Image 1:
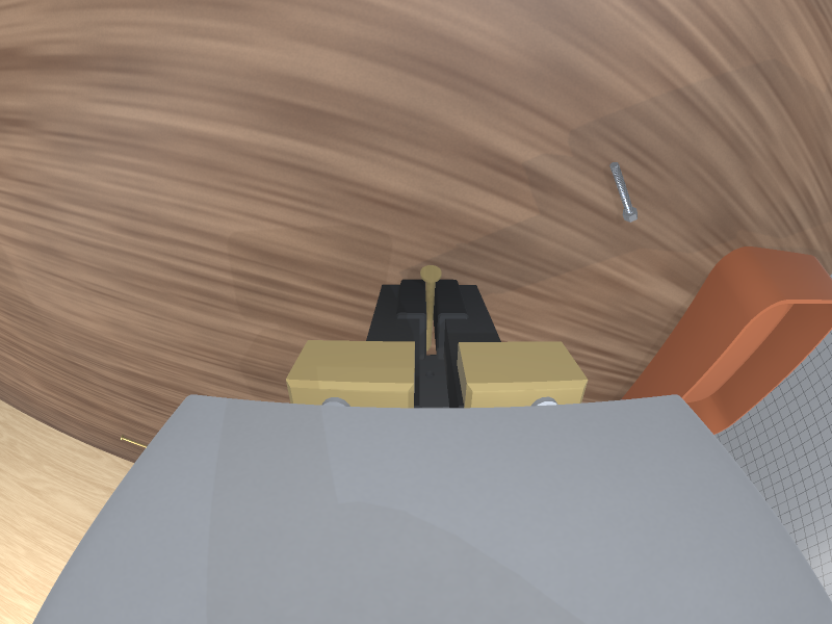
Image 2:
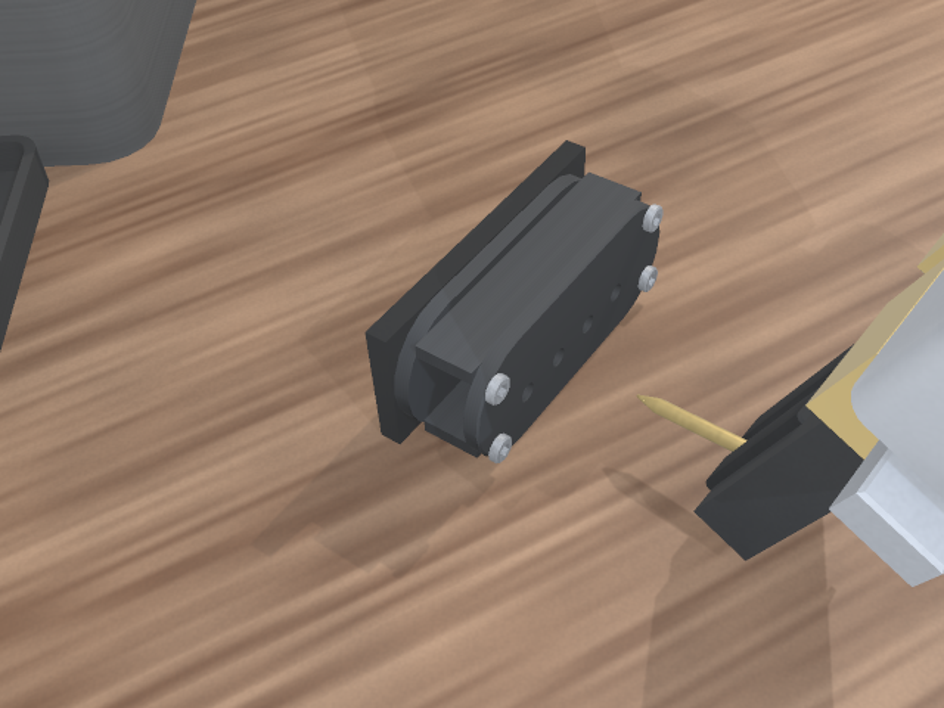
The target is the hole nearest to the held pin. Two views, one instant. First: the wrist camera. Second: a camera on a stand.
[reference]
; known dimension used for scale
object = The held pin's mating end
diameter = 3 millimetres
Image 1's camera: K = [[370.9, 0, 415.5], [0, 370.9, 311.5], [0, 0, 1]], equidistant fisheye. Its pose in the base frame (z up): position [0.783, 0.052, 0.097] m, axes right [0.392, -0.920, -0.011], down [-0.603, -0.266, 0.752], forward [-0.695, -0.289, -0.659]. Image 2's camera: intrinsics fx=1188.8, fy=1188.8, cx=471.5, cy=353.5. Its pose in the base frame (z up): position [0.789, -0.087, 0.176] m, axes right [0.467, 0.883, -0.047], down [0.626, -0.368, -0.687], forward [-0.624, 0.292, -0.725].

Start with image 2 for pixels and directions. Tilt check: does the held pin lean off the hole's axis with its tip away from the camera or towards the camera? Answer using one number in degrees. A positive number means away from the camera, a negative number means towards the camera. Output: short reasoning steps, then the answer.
Tip at [637, 395]
20 mm back along its center line: [732, 442]
If it were straight, that would be at [735, 442]
The difference has a component of 2.0 px towards the camera
At about 1.24 px/mm, that's 2.0 / 1.24 = 1.6 mm
Its back end leans asin(1.6 / 20) = 5° that way, so its tip points away from the camera
Answer: +5
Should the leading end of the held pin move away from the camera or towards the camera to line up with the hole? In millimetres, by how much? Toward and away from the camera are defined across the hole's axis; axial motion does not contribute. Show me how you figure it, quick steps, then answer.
Image 2: tip at [637, 395], hole at [558, 357]
Image 1: tip at [427, 350], hole at [429, 374]
Let g be the gap along the axis, d the offset away from image 2's camera, and s the offset downward in image 2
s ≈ 0.2 mm
In image 2 it looks 16.0 mm out along the axis: 0.93 g + 0.37 d = 16.0
In image 1 it looks -0.5 mm across the axis (right is positive): -0.59 d + 0.81 s = -0.5
Solving: g = 16.8 mm, d = 1.1 mm
Answer: Towards, 1.1 mm
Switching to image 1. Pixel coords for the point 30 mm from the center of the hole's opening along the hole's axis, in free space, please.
[427, 332]
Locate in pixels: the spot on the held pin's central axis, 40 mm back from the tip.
[430, 283]
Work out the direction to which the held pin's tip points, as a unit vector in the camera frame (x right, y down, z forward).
[0.00, 0.62, 0.79]
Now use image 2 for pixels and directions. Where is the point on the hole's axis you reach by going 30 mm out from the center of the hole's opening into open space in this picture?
[700, 423]
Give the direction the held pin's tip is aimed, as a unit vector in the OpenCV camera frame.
[-0.77, -0.40, 0.50]
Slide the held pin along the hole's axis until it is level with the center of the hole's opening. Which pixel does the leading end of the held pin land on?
[560, 359]
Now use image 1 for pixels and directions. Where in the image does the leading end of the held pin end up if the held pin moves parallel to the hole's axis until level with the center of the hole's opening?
[428, 372]
